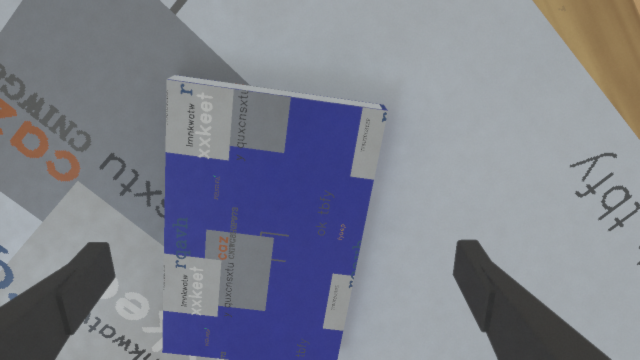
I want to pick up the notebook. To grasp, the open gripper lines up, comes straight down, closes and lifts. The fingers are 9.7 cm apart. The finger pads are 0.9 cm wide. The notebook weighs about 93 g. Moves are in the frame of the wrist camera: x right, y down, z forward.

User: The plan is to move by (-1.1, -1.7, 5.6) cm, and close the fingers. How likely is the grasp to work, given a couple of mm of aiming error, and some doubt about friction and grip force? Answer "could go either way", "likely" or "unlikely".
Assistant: likely

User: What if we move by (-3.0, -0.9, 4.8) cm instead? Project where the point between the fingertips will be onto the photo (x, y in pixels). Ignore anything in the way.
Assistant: (218, 215)

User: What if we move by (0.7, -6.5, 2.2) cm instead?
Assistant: (311, 53)

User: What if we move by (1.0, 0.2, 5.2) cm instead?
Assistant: (318, 240)

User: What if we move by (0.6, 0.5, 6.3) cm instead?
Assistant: (308, 243)

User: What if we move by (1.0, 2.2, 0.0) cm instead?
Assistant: (318, 335)

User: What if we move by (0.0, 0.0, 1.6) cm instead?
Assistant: (288, 249)

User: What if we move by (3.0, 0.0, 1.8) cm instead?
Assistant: (381, 247)
